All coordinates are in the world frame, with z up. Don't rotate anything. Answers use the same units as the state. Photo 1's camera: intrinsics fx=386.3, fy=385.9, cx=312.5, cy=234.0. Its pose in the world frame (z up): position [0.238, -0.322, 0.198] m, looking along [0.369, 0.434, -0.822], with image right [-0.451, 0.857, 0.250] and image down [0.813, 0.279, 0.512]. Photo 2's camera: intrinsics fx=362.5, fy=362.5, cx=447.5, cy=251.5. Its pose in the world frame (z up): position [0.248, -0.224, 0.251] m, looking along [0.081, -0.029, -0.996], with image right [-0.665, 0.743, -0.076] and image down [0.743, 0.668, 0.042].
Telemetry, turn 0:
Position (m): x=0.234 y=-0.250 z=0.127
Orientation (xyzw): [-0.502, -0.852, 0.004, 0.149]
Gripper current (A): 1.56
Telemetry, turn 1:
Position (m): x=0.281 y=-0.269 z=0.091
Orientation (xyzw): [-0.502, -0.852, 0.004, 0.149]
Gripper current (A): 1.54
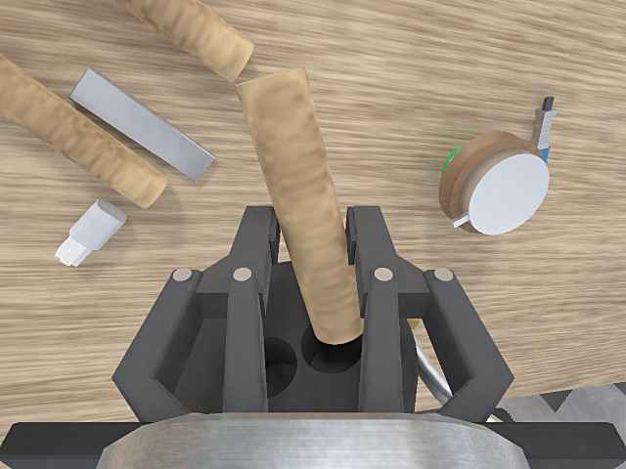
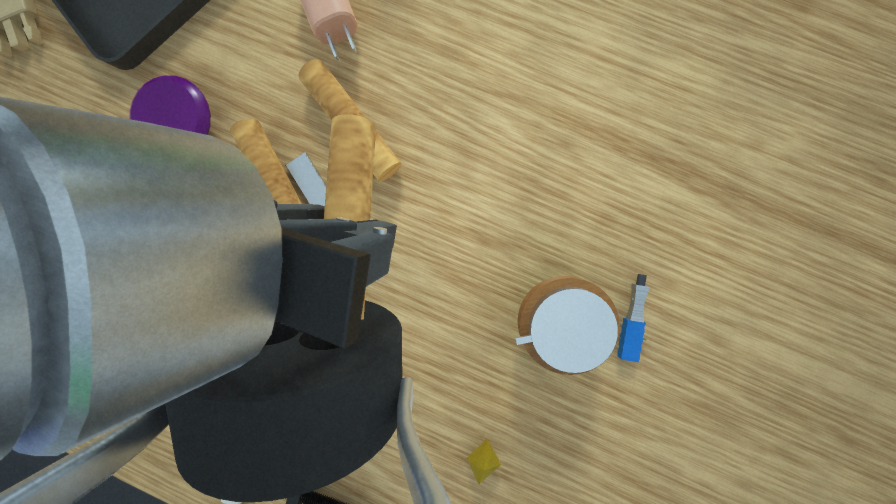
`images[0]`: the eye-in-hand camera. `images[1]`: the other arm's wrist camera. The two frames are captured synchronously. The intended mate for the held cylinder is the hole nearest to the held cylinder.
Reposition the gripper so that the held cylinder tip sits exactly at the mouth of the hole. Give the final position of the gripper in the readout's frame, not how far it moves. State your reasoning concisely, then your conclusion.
Now at x=0.281 y=-0.269 z=0.091
Move by x=0.009 y=0.002 z=0.000
x: 0.281 + 0.009 = 0.290
y: -0.269 + 0.002 = -0.267
z: 0.091 + 0.000 = 0.091
So: x=0.290 y=-0.267 z=0.091
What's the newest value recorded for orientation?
[-0.502, -0.852, 0.004, 0.149]
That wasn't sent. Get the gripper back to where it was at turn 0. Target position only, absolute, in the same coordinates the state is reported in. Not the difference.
x=0.234 y=-0.250 z=0.127
